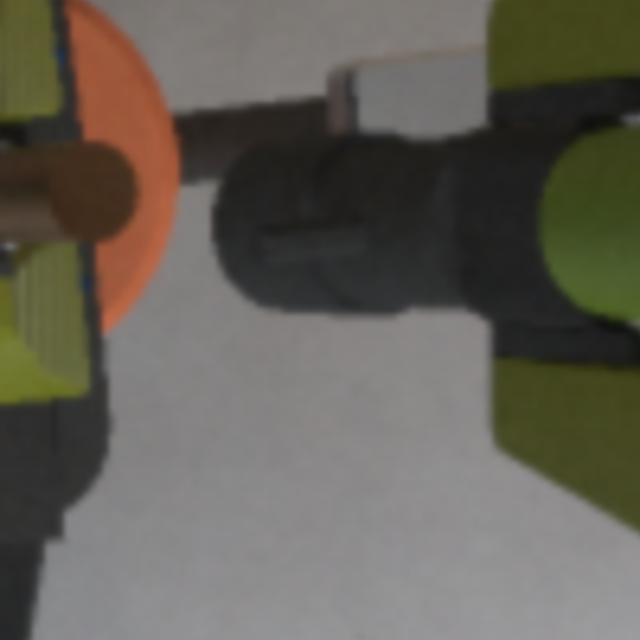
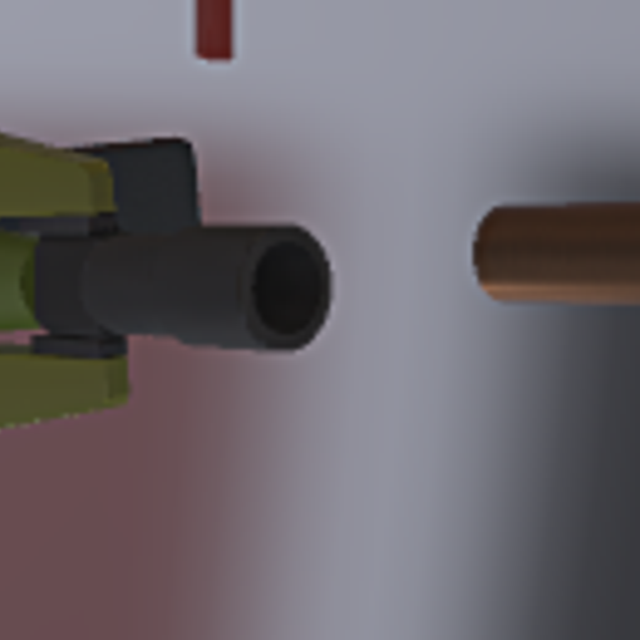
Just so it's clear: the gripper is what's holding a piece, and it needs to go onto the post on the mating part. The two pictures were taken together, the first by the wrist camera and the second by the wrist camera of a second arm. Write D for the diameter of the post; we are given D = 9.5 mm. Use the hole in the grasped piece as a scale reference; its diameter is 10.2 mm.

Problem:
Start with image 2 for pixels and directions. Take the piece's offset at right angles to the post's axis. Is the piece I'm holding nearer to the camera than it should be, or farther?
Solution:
It's nearer than it should be.

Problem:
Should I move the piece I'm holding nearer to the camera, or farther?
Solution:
I should move it farther.

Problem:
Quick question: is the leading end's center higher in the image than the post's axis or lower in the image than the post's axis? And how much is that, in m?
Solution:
lower, 0.0037 m

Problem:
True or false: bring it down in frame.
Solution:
False

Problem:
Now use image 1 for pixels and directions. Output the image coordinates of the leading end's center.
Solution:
(284, 224)

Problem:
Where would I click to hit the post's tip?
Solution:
(93, 191)

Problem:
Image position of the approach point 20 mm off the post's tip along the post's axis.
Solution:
(186, 187)

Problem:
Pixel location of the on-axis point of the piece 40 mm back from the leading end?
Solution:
(559, 222)

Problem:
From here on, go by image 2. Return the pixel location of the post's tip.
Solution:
(504, 253)

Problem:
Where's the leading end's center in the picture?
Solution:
(287, 287)

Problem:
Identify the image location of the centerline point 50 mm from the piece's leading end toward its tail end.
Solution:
(40, 282)

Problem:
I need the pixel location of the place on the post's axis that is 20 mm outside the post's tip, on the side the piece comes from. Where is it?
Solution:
(368, 253)

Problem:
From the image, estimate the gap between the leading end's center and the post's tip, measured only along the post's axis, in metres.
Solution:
0.0277 m

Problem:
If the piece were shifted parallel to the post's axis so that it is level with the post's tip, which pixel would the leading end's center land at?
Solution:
(471, 292)

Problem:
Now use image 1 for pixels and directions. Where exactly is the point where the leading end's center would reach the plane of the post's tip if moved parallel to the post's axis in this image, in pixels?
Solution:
(145, 225)
